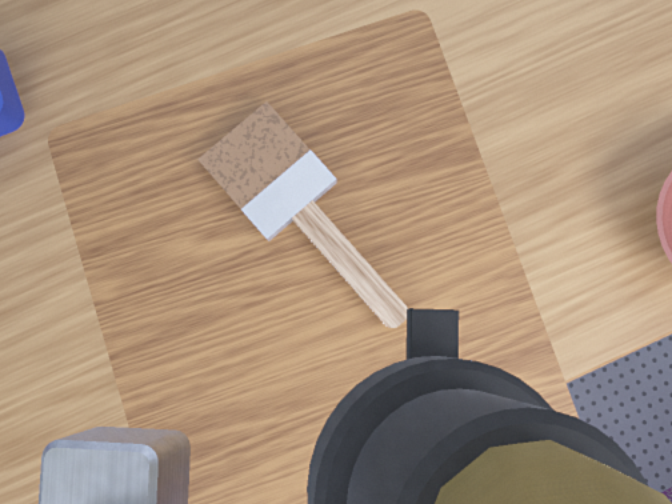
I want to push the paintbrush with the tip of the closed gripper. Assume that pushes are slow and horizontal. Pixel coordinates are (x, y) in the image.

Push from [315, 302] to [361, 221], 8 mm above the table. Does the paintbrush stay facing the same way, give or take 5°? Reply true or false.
false
